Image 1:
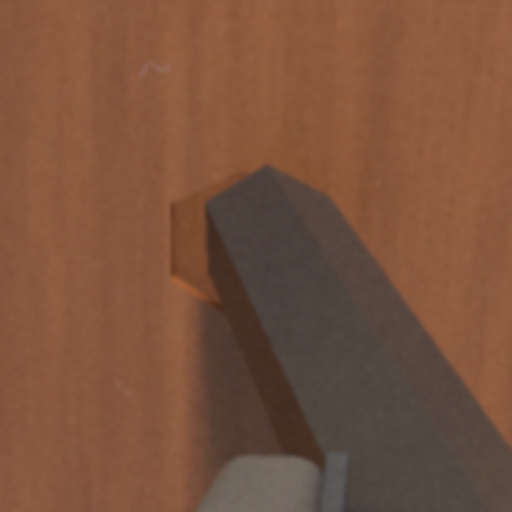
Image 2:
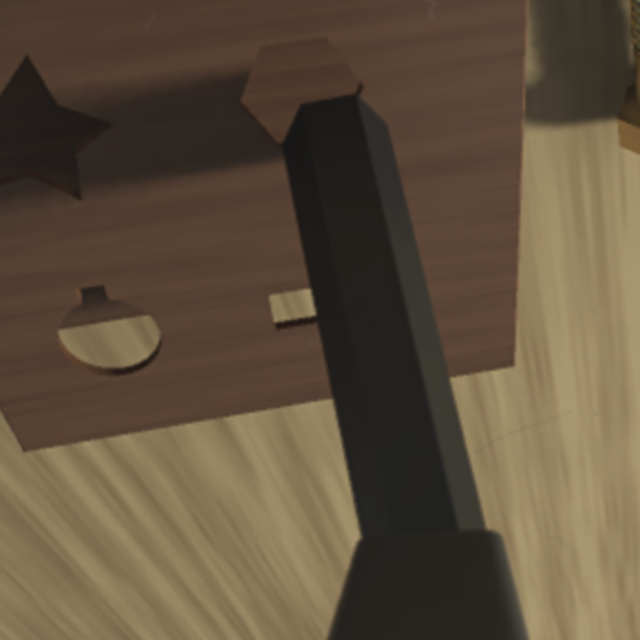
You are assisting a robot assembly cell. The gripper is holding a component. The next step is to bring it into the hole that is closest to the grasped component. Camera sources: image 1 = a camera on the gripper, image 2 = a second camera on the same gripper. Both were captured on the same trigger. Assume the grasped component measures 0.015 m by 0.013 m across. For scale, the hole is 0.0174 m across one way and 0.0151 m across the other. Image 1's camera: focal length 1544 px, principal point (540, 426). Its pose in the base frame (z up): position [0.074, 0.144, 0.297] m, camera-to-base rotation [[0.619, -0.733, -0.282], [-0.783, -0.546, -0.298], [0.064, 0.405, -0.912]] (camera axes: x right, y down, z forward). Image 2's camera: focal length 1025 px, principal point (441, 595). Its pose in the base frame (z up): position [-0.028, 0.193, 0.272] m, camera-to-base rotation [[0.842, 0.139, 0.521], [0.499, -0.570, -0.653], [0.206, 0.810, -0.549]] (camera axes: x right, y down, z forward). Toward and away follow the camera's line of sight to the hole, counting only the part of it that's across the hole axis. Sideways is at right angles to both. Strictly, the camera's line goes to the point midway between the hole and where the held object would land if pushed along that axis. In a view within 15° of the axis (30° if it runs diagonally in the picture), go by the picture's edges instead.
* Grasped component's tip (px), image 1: (268, 233)
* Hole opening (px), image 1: (241, 248)
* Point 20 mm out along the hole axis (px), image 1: (218, 310)
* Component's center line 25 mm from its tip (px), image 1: (314, 316)
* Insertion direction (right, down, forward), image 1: [-0.06, -0.41, 0.91]
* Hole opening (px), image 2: (301, 95)
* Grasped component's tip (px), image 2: (334, 135)
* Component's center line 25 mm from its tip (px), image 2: (368, 284)
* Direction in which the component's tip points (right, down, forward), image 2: [-0.21, -0.93, 0.32]
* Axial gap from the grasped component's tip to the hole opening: 0.0050 m
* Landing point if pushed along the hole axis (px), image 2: (329, 115)
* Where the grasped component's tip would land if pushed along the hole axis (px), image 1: (273, 220)
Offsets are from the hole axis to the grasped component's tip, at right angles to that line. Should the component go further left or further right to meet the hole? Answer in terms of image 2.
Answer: left
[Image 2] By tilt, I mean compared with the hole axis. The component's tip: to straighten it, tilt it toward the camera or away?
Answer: Away, by 15°.
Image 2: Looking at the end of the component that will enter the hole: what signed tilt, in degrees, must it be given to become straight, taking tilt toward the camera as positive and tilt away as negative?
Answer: -15°
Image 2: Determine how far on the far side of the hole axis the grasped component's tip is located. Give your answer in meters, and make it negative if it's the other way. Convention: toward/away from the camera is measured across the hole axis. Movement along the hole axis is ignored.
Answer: 0.0037
